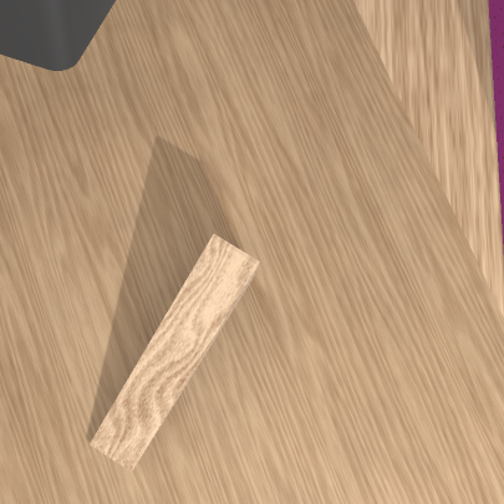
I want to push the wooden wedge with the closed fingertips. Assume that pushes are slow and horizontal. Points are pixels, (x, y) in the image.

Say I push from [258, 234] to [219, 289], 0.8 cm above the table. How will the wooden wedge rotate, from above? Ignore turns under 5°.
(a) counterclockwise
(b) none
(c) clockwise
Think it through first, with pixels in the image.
In the image, it goes mostly down.
The center of mass is at [190, 328].
The push's line passes through the center of mass.
Pushing down, through the center of mass, slides it with almost no turn.
Answer: b
